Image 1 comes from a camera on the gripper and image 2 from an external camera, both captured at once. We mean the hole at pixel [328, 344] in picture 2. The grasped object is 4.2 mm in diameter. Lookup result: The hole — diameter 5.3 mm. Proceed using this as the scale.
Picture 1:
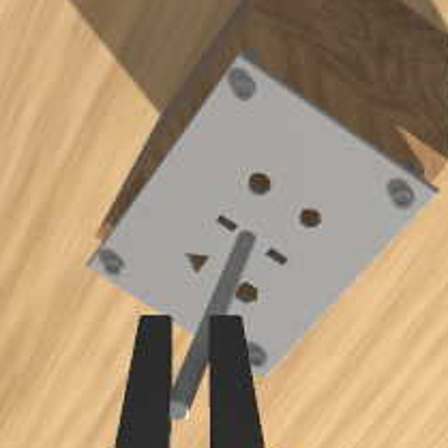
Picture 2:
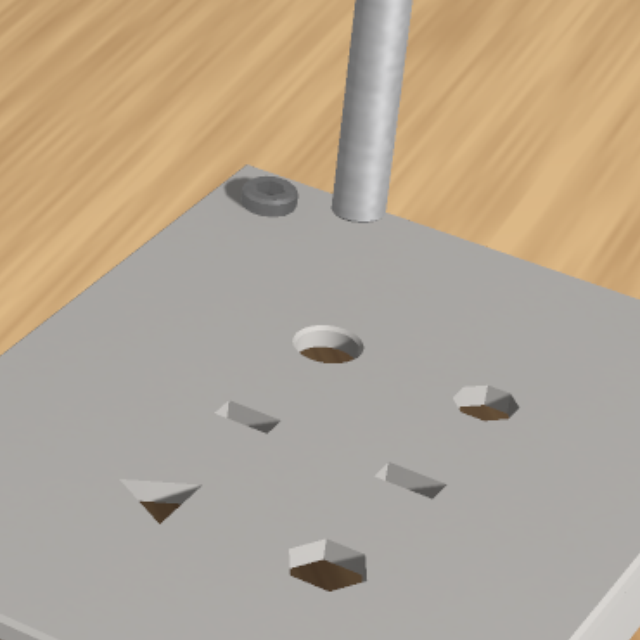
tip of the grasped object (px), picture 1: [246, 238]

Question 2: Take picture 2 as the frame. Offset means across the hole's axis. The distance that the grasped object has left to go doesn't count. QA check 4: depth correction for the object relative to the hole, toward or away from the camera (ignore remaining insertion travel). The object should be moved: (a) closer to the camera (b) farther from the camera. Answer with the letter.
b

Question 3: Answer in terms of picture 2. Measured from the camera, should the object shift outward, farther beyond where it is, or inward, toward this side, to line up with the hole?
Outward
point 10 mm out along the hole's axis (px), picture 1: [251, 205]
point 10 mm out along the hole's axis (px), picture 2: [343, 239]
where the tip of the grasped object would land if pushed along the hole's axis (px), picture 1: [258, 204]

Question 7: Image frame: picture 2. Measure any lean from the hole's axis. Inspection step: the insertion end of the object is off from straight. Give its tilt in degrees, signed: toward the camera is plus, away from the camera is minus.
6.2°
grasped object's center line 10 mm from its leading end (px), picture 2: [372, 90]
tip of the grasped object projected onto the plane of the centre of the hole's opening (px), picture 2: [334, 380]
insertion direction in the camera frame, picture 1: [0.21, -0.56, 0.81]

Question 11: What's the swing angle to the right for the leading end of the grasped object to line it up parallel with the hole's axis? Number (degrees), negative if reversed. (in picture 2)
-1.2
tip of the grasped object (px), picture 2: [358, 213]
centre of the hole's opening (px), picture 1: [258, 183]
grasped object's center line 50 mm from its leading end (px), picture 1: [199, 353]
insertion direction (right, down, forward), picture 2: [-0.04, 0.78, 0.62]

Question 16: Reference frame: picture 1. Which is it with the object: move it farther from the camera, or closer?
Move it closer to the camera, 5.3 mm.
